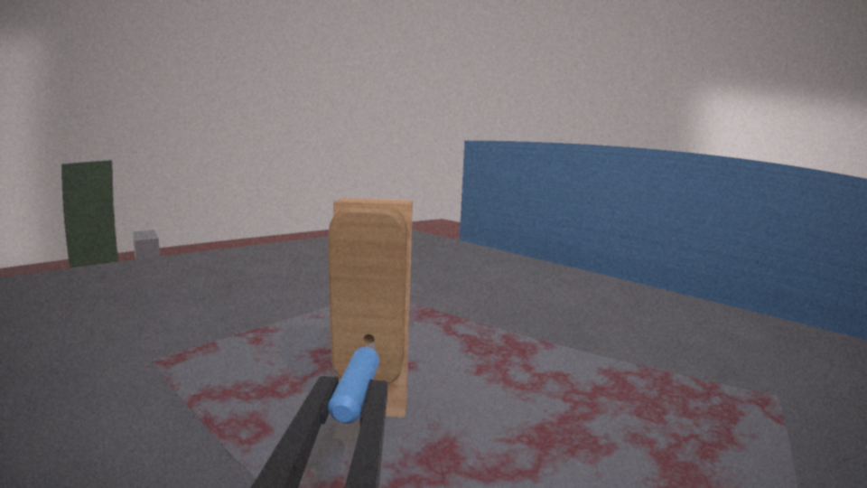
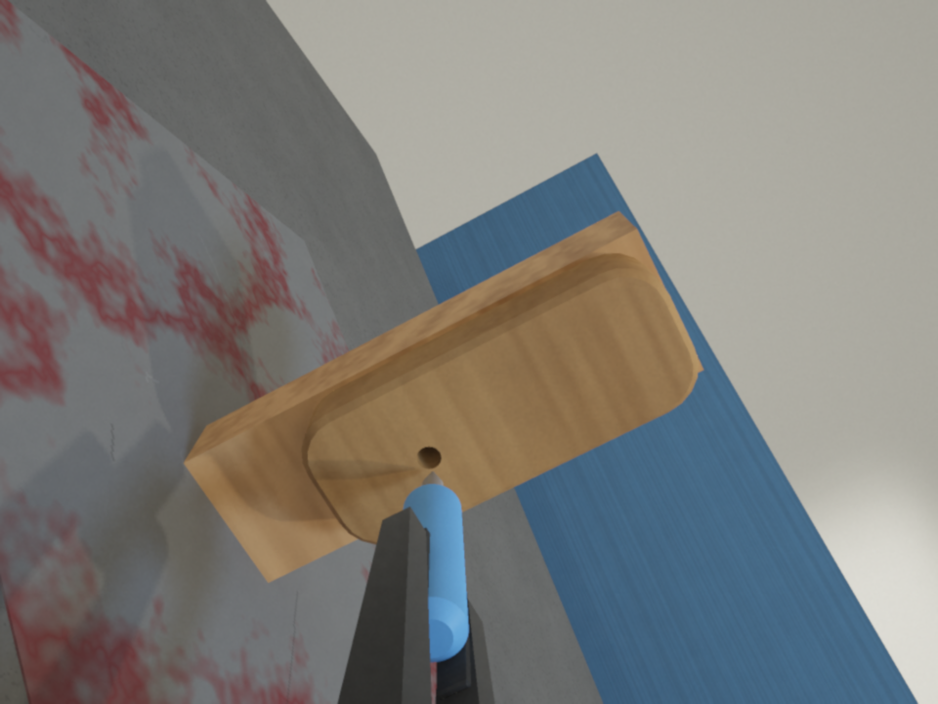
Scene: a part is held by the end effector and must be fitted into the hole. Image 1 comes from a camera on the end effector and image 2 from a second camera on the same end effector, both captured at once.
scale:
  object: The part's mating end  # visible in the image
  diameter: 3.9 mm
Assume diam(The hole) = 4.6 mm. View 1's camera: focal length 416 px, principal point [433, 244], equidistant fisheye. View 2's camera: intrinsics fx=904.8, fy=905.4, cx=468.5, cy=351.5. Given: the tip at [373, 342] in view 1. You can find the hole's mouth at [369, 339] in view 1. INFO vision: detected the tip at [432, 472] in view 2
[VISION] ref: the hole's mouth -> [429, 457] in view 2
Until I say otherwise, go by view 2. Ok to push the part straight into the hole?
Not yet. Swing the part's tail end 3° to the far side, pivoting on its tip. Shift the part 0.001 m left and 0.002 m to the near side. Then push it straight in.
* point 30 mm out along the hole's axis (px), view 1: [356, 375]
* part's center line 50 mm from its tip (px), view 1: [344, 409]
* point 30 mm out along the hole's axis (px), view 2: [425, 542]
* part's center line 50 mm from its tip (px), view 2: [431, 627]
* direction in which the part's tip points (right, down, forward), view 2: [-0.03, -0.28, 0.96]
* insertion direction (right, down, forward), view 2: [-0.03, -0.32, 0.95]
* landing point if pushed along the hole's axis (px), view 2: [432, 467]
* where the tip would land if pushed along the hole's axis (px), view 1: [374, 340]
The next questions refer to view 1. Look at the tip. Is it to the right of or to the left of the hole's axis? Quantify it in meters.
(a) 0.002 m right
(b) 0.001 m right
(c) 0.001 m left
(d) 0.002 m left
a
